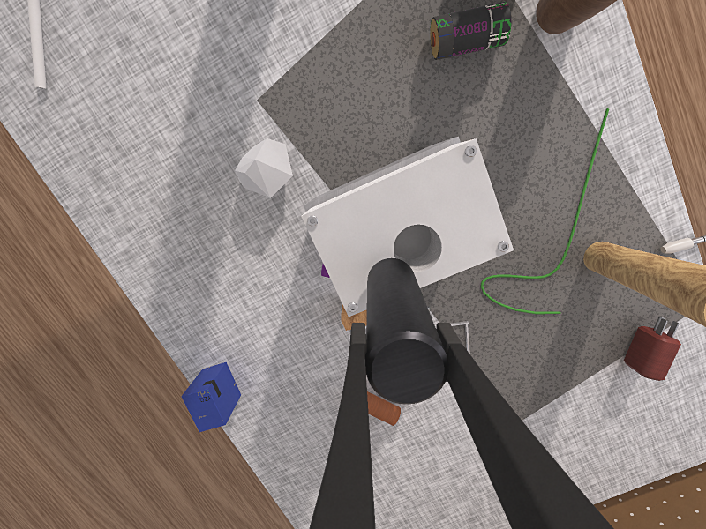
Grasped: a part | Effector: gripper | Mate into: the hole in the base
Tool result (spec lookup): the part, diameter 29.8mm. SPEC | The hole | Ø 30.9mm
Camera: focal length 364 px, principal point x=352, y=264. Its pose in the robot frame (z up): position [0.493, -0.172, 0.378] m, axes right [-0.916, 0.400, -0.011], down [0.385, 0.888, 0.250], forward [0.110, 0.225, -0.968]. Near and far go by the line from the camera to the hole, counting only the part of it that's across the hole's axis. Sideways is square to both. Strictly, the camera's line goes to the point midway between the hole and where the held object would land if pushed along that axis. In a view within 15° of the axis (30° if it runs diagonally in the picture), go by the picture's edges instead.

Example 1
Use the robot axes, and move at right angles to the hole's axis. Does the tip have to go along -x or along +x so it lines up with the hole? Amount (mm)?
23 mm -x
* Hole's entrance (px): x=417, y=248
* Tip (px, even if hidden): x=390, y=280
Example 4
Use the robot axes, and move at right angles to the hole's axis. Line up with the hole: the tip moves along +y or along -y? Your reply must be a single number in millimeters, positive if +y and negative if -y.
-10
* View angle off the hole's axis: 15 degrees
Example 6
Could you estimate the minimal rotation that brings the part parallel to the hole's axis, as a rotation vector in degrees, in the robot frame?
[0, -2, 0]
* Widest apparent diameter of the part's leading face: 41 px
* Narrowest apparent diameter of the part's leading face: 38 px
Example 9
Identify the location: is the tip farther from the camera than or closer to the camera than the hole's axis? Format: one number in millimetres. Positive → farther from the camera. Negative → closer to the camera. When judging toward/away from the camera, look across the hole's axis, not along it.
+9
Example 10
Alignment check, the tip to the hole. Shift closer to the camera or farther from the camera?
Closer
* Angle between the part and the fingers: 3 degrees
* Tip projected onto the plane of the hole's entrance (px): x=389, y=276
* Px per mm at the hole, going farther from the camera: 1.5
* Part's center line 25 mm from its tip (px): x=393, y=293
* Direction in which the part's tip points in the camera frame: [0.04, -0.27, 0.96]
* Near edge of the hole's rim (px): x=407, y=227
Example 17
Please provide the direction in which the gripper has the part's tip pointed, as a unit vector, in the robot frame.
[-0.04, -0.01, -1.00]
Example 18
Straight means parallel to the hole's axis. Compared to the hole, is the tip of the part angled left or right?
Right.
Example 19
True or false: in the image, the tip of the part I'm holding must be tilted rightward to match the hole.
False
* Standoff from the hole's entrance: 8 mm
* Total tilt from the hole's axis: 2 degrees
